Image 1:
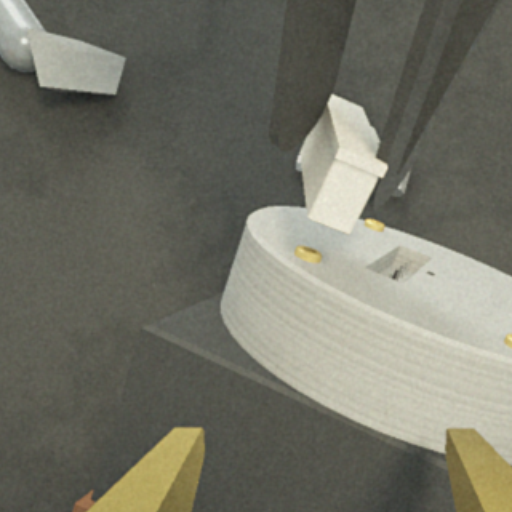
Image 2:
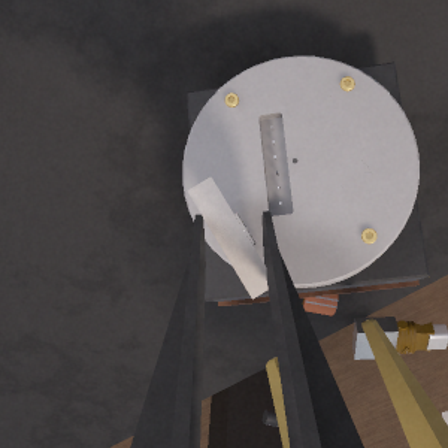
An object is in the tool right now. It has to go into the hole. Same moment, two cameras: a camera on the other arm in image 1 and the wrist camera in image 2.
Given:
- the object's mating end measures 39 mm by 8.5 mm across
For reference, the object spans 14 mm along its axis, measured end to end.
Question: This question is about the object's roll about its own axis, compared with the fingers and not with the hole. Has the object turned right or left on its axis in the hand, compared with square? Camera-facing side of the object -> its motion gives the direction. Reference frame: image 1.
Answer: Right
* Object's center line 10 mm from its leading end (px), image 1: x=342, y=145
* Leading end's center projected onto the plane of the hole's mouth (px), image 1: x=300, y=251
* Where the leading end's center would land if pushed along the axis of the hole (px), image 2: x=239, y=242
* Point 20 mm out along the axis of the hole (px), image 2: x=270, y=149
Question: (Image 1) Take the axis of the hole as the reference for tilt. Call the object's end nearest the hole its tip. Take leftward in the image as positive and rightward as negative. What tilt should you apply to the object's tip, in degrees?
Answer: -6.0°
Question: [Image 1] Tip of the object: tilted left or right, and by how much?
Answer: Left by 6.0°
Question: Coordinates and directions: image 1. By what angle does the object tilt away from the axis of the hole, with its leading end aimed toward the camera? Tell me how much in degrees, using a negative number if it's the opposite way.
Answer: -7.8
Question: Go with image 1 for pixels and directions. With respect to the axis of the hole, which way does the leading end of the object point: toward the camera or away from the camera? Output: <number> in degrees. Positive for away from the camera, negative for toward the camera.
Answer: 7.8
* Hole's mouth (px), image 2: x=275, y=163
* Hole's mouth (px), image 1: x=401, y=262
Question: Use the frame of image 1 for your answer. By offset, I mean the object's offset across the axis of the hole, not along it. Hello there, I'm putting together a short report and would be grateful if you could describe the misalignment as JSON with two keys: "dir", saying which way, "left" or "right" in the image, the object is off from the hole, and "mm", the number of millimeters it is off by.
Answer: {"dir": "left", "mm": 21.7}
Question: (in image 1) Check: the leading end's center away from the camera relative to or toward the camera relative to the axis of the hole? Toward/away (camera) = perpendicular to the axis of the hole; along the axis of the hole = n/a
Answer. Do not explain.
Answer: Toward
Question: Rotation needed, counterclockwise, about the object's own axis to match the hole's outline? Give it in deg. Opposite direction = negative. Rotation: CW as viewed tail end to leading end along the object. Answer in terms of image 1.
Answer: -25.3
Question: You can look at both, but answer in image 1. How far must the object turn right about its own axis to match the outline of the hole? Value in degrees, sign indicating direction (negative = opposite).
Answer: -25.3
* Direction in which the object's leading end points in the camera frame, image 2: [-0.02, 0.09, 1.00]
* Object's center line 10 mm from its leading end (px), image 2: x=232, y=237
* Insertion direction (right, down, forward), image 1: [-0.33, 0.90, 0.27]
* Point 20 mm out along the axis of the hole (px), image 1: x=432, y=182
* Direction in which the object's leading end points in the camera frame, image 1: [-0.41, 0.82, 0.39]
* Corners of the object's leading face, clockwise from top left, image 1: x=299, y=152, x=334, y=166, x=350, y=236, x=307, y=219
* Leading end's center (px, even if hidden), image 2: x=232, y=238
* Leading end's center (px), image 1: x=322, y=189
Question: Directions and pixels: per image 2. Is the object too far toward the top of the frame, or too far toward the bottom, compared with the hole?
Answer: Too far toward the bottom
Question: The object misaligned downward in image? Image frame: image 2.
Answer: Yes
